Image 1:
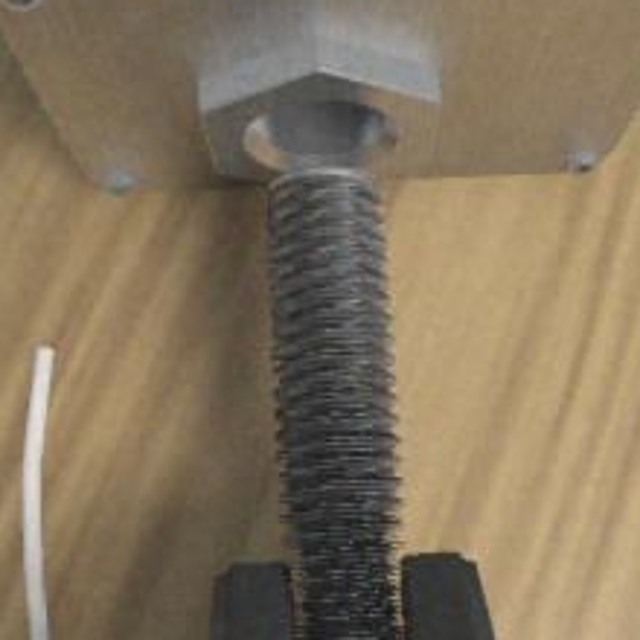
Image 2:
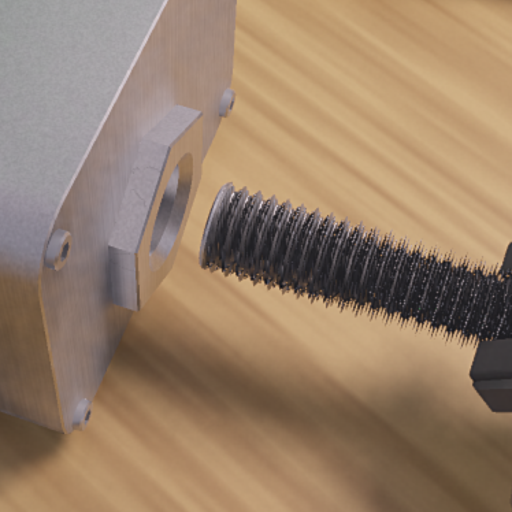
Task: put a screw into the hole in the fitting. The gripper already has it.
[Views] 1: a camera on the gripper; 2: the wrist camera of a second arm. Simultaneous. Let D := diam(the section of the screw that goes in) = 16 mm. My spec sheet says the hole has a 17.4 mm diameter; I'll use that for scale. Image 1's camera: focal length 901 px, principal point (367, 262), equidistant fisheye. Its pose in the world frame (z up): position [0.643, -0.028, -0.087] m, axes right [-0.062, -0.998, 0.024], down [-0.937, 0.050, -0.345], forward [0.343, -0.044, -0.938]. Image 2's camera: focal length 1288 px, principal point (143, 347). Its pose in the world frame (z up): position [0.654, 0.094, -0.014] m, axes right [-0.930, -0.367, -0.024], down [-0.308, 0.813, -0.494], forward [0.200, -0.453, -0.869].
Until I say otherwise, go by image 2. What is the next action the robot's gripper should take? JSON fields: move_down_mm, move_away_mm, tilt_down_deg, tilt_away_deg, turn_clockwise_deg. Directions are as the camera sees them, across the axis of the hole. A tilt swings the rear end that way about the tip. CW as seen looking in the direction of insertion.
{"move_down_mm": 0.1, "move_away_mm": 0.0, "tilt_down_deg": 0, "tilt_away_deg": 0, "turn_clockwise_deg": 0}
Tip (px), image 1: (324, 190)
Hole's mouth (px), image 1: (321, 139)
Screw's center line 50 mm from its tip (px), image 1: (346, 576)
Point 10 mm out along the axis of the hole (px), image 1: (324, 206)
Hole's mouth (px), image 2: (171, 212)
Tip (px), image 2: (213, 225)
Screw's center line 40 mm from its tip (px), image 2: (441, 294)
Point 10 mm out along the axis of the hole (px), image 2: (226, 229)
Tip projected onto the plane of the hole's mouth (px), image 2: (171, 212)
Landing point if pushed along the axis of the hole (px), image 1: (321, 139)
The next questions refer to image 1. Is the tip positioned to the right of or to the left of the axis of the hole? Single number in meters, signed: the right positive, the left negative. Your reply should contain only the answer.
0.0000
